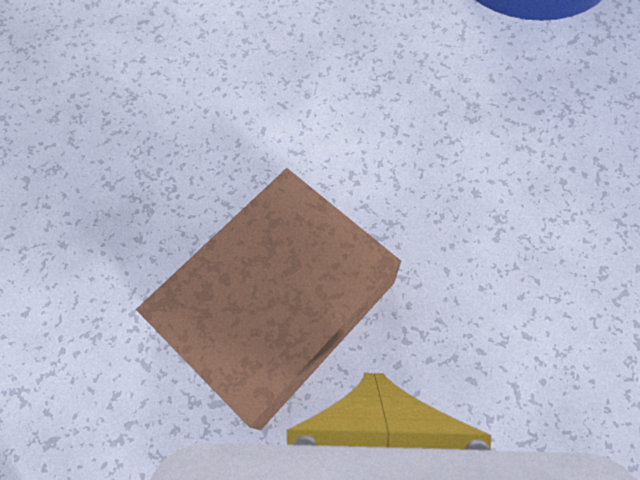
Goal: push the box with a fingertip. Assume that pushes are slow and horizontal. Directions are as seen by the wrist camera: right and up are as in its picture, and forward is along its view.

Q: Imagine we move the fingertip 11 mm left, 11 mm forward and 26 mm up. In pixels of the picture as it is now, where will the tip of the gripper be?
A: (337, 293)

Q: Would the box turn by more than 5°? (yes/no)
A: yes
